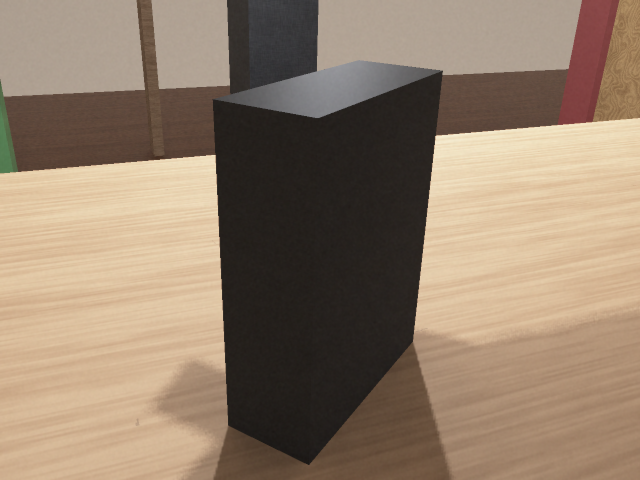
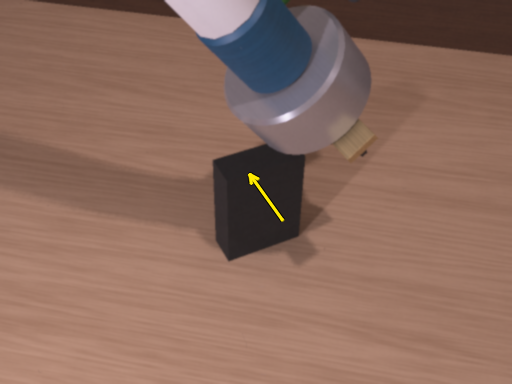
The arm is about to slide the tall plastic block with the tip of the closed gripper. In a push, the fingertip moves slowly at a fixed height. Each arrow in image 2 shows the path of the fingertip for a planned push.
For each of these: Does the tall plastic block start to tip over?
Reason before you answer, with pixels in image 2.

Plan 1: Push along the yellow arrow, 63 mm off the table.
Center of mass: [258, 200]
Path: [282, 219] to [249, 174]
The push is 63 mm up, and the edge of the base is 14 mm past the center of mass.
Tipping takes table friction over about 0.2, and most tables have more.
Answer: Yes
